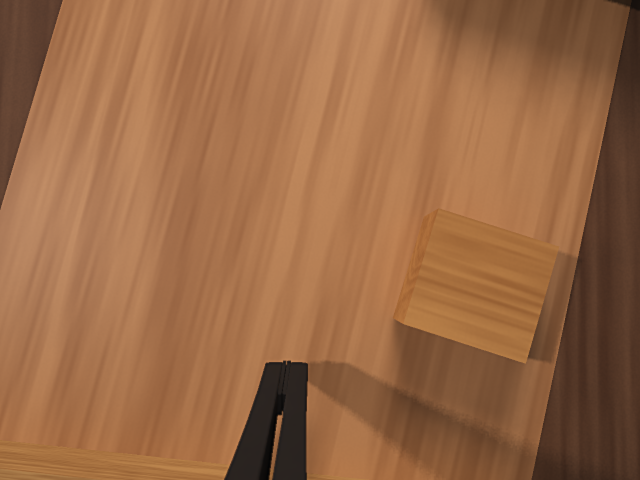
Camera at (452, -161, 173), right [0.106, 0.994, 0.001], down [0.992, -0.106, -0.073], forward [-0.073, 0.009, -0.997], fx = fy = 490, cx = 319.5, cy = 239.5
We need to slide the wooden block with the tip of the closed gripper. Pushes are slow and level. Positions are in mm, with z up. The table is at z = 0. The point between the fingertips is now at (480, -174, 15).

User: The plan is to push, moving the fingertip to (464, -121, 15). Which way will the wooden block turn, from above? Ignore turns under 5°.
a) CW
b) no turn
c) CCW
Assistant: b
